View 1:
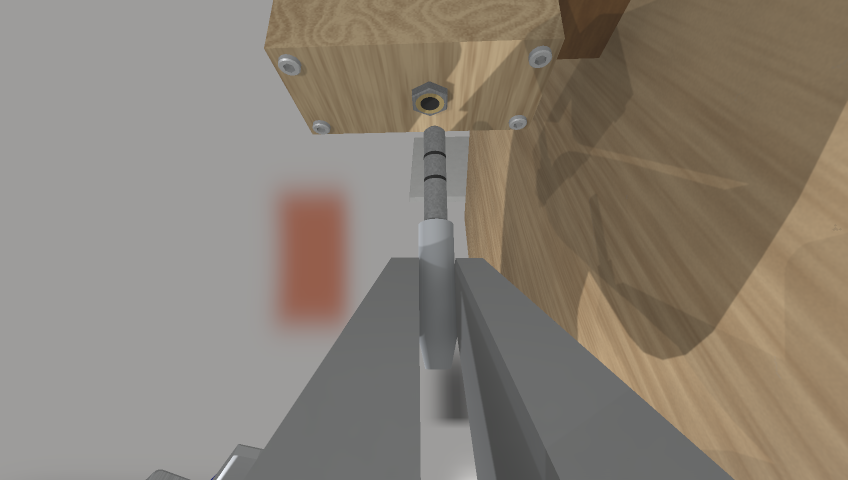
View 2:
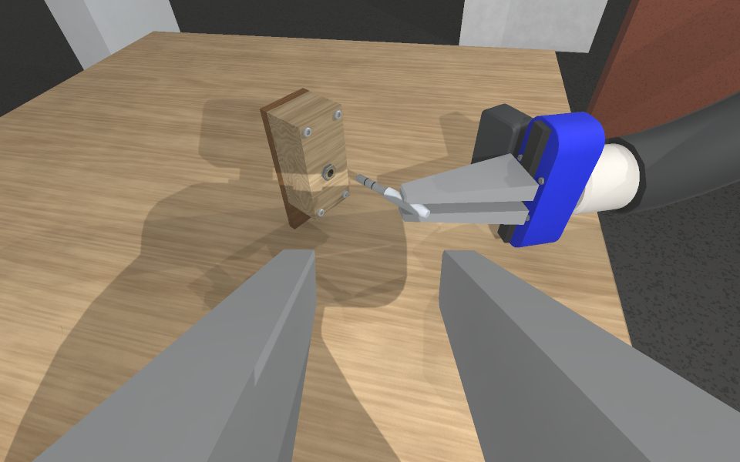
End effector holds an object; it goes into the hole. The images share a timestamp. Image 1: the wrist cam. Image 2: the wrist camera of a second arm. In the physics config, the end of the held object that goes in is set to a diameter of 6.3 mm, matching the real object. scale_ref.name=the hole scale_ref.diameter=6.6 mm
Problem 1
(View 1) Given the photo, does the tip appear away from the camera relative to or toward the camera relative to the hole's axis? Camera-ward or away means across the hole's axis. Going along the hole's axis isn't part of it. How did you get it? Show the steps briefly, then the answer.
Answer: View 1: tip at (434, 130), hole at (429, 103)
View 2: tip at (357, 177), hole at (330, 173)
Let g be the gap along the axis, d the offset away from view 1's camera, and s the offset to the right in view 1
s ≈ 1.3 mm
In view 1 it looks 7.3 mm out along the axis: 0.76 g + 0.65 d = 7.3
In view 2 it looks 20.2 mm out along the axis: 0.79 g - 0.41 d + 0.46 s = 20.2
Solving: g = 19.1 mm, d = -11.1 mm
So: Toward
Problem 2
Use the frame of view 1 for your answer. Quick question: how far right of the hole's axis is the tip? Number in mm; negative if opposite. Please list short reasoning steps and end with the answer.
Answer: Tip at (434, 130), hole at (429, 103)
Gap along the axis ≈ 19.0 mm
Pushed straight in, it lands at (433, 79)
Its miss has a component of 4.1 px right
Scale that way ≈ 3.04 px/mm
Offset = 4.1 / 3.04 = 1.3 mm
So: 1.3
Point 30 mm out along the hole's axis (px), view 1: (430, 181)
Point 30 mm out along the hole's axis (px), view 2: (358, 188)
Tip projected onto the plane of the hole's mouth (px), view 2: (340, 168)
